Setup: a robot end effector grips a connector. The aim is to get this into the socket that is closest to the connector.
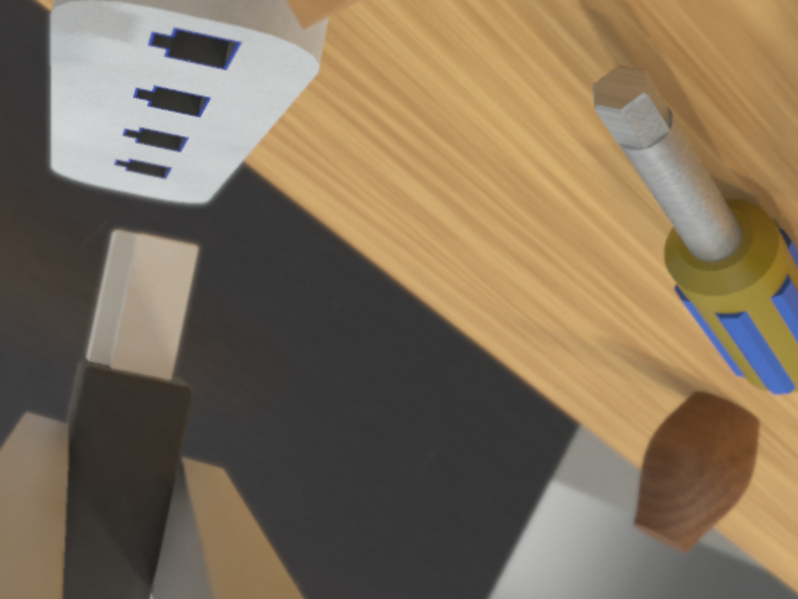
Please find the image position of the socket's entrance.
(201, 49)
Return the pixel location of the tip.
(162, 239)
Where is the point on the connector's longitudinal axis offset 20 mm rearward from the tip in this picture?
(126, 415)
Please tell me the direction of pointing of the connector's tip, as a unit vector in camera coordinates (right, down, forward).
[0.20, -0.98, 0.02]
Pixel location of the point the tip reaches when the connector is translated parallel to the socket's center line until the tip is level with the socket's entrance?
(201, 49)
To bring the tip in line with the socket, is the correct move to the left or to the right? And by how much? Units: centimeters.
0.00 cm
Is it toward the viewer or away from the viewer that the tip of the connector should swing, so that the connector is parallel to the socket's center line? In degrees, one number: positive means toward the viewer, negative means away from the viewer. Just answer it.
-5
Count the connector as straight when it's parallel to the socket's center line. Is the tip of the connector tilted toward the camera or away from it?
toward
